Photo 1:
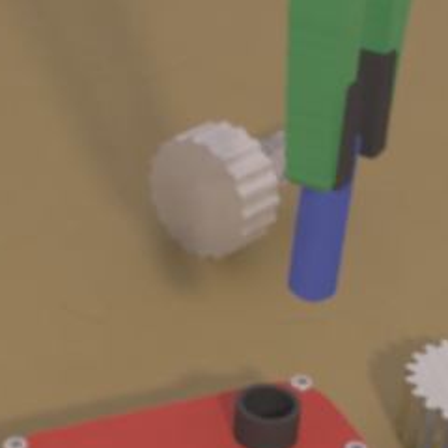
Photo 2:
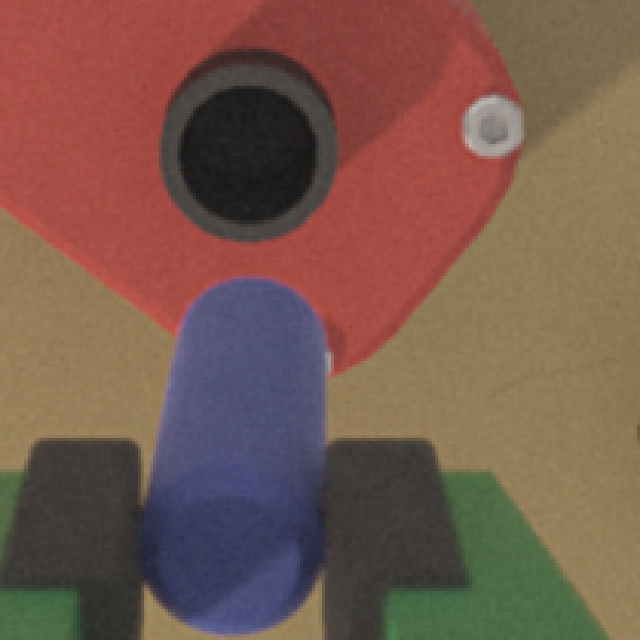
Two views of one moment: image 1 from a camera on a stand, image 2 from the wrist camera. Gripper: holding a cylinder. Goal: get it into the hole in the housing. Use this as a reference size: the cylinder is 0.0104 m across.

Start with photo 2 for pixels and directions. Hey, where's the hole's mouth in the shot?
(248, 155)
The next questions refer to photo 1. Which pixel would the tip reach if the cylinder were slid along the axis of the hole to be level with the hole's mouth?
(296, 411)
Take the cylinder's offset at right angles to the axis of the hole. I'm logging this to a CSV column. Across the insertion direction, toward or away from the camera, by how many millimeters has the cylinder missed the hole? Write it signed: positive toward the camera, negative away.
1.9
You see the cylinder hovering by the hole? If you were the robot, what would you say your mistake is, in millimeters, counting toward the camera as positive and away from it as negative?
+1.9 mm
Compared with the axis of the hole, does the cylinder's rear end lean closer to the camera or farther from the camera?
closer
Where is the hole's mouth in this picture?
(268, 403)
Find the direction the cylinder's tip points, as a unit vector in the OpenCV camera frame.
[-0.07, 0.83, 0.55]
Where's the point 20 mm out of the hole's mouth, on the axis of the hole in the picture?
(276, 328)
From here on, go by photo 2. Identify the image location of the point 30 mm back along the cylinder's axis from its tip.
(235, 503)
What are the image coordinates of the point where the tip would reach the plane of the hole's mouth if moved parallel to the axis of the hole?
(255, 234)
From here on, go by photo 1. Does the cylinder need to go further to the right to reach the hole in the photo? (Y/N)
N
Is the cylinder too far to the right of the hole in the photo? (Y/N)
Y
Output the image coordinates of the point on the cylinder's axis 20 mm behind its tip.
(323, 209)
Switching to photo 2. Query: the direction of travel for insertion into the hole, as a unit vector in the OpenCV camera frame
[0.02, -0.35, 0.94]
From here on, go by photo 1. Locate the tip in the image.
(311, 291)
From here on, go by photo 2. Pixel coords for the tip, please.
(251, 342)
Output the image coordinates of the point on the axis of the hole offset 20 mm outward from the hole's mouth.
(245, 212)
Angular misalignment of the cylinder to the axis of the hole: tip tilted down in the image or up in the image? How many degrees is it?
up, 2 deg
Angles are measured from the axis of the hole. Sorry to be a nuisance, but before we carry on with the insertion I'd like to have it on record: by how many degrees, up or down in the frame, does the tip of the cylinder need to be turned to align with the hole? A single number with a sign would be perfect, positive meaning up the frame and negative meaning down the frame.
-2°
